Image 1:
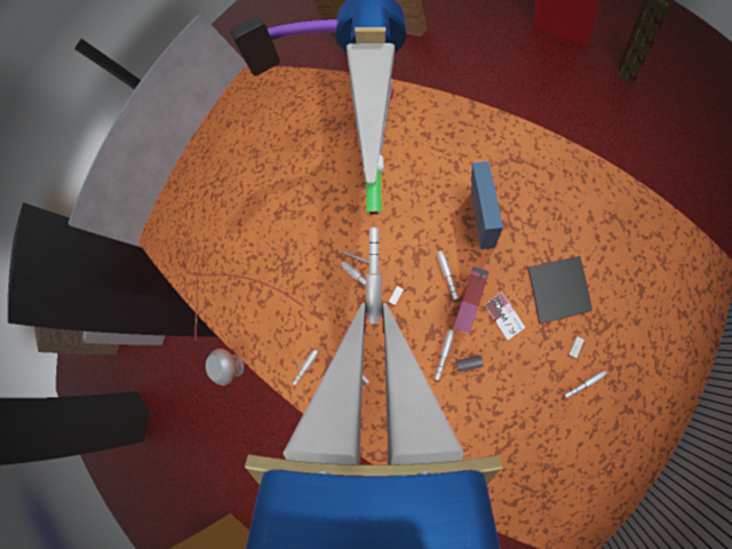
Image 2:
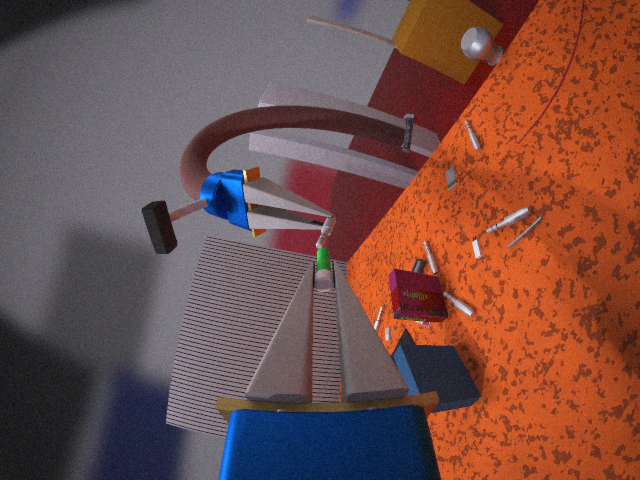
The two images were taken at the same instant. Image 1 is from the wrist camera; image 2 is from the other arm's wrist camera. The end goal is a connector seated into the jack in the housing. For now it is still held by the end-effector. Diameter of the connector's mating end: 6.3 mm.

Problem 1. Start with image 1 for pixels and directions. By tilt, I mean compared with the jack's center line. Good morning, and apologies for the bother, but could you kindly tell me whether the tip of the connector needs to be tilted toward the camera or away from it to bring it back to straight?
Away

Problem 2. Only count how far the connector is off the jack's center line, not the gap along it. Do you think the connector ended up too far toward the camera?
Yes
